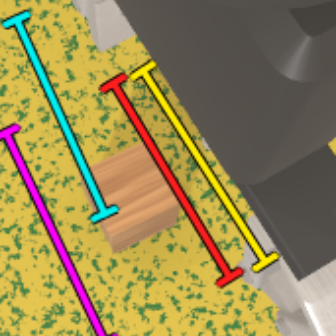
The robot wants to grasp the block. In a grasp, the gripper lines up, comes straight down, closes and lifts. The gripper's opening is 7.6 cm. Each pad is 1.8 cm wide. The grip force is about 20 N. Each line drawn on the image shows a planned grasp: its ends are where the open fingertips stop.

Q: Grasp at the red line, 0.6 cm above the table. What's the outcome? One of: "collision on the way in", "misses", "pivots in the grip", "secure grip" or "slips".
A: secure grip
